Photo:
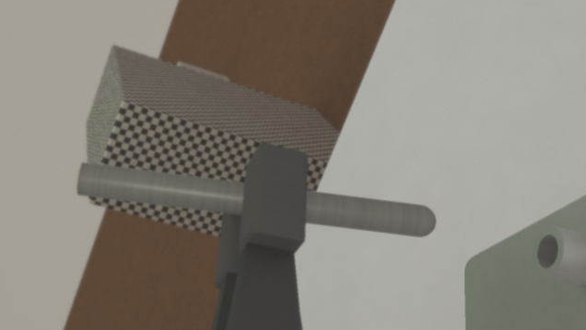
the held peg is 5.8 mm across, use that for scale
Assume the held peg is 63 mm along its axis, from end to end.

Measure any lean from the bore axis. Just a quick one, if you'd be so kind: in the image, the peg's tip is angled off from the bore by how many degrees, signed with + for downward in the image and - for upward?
-5.4°
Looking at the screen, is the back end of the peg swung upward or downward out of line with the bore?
downward
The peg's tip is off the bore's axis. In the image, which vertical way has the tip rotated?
Up
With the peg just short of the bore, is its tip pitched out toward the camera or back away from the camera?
Out toward the camera
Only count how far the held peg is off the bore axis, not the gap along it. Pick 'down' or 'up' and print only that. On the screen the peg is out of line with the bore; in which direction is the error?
up
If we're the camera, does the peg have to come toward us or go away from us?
away from us
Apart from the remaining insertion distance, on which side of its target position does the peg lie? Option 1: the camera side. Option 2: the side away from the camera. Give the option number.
1
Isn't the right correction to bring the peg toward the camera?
No
